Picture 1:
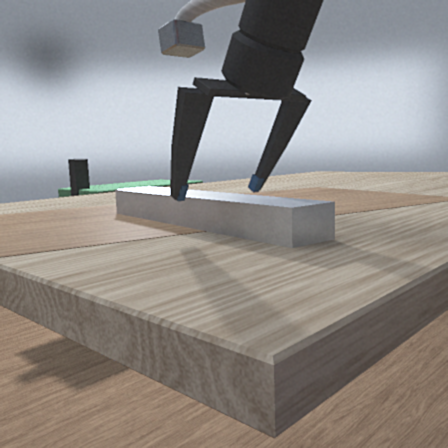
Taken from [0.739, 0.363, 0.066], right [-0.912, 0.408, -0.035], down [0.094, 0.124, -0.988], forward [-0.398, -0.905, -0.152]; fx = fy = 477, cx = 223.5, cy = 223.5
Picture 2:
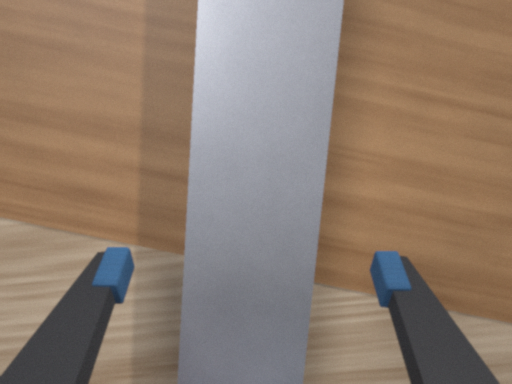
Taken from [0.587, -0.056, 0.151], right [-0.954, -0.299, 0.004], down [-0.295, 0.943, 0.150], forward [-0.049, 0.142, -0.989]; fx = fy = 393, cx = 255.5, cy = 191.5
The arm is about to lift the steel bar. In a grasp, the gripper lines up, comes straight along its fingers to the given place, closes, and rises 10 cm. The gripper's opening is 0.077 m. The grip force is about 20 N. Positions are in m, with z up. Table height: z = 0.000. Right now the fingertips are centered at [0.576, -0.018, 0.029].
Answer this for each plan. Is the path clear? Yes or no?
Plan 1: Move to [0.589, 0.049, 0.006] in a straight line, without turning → No
